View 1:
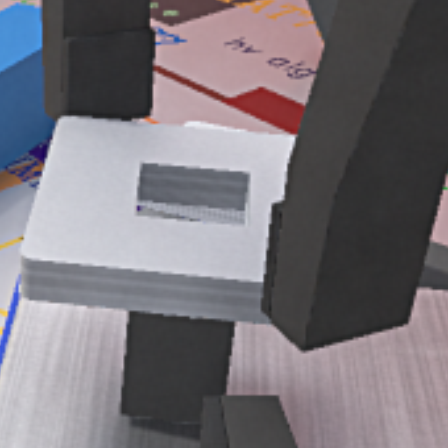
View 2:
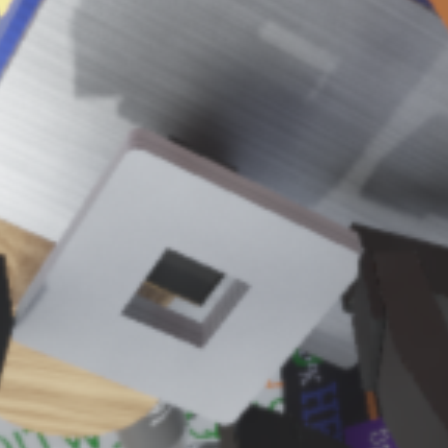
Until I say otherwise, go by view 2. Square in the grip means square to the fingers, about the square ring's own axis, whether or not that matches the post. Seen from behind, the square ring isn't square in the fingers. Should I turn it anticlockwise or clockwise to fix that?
anticlockwise
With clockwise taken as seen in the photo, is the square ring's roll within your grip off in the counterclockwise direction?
No
